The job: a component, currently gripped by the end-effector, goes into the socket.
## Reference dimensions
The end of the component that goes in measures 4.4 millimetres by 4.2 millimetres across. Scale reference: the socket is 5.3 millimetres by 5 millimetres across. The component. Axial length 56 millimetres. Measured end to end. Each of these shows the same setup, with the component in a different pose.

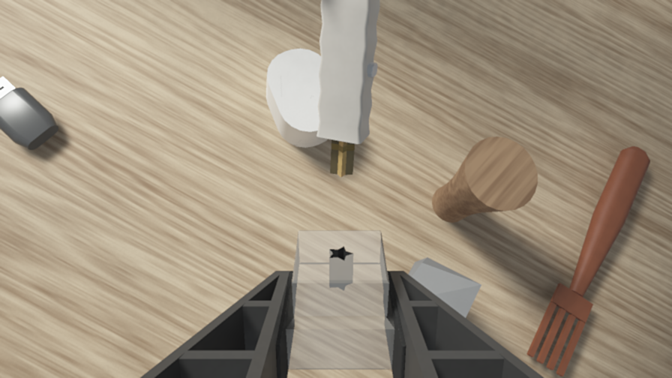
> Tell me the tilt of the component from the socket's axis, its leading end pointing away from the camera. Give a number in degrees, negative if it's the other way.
-1
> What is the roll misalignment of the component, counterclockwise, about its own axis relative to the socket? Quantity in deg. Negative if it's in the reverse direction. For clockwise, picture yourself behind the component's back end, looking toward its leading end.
-21
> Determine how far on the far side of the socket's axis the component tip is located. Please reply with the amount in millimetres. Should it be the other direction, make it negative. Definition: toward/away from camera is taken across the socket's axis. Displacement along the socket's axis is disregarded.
1
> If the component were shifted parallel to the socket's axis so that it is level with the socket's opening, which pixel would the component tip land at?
[341, 250]
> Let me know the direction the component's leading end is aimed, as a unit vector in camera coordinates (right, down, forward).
[-0.04, 0.89, 0.45]

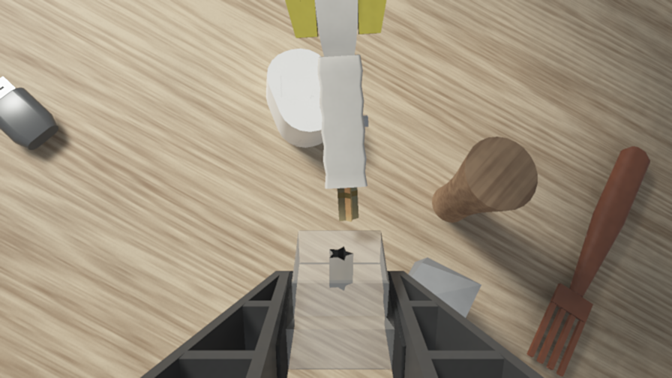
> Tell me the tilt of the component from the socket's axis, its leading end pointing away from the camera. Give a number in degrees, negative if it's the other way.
-11
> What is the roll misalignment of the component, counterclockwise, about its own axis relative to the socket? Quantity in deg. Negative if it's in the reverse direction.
0
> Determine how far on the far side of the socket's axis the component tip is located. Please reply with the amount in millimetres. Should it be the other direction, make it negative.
4
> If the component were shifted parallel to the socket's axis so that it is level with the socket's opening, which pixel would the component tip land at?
[347, 242]
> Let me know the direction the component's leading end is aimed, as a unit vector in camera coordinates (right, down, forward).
[0.06, 0.96, 0.28]

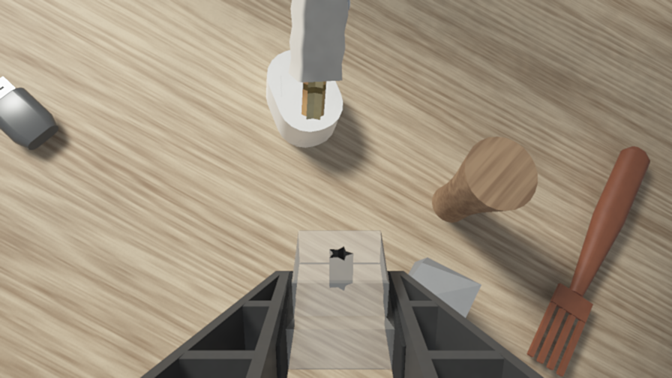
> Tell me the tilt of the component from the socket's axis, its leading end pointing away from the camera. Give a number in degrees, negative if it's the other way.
1
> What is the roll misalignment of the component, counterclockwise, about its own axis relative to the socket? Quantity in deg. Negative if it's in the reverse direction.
23
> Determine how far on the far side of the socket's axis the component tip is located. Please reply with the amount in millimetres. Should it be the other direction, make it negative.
5
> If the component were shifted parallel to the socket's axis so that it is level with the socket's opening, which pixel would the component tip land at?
[315, 240]
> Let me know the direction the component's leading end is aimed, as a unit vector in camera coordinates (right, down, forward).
[-0.08, 0.87, 0.48]

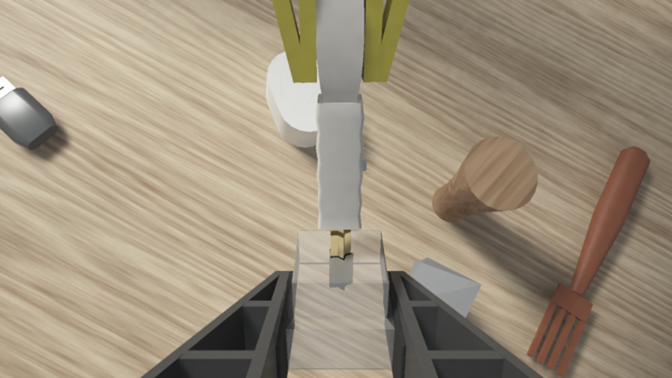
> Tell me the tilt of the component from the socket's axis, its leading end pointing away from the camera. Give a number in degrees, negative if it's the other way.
0
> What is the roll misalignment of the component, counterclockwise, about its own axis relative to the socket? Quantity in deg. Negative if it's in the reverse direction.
0
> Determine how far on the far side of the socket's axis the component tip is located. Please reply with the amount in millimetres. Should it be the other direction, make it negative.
0
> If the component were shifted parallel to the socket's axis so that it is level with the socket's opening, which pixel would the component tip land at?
[339, 253]
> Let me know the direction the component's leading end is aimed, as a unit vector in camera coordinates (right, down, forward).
[0.00, 0.88, 0.47]

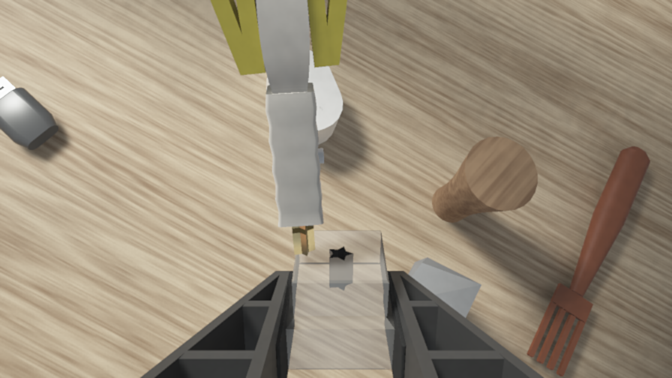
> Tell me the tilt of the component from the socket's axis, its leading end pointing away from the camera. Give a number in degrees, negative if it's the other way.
0
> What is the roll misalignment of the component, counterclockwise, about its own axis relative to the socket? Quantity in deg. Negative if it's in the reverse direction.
4
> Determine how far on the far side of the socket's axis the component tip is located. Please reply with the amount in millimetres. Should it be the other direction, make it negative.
-3
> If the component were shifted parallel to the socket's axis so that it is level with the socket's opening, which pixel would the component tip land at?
[304, 262]
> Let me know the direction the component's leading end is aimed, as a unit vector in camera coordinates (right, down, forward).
[0.04, 0.88, 0.47]

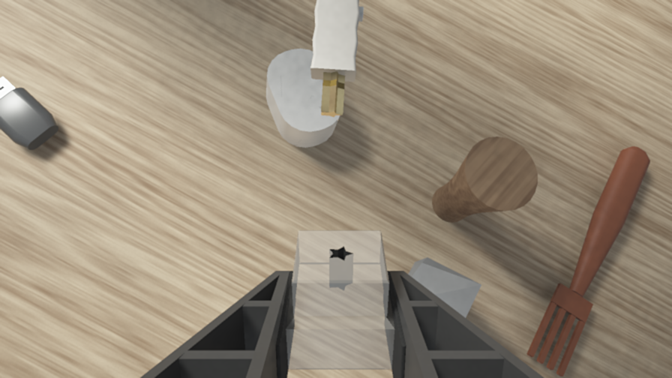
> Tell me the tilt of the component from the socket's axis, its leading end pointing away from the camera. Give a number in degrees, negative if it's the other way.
-34
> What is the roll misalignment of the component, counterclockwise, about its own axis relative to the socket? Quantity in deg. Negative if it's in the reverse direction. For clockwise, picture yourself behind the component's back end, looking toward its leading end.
0
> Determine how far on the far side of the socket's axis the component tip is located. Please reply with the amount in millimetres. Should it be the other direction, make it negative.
5
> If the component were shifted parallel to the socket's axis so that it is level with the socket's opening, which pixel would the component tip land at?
[331, 240]
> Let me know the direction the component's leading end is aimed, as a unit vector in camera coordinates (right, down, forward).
[-0.06, 0.99, -0.11]
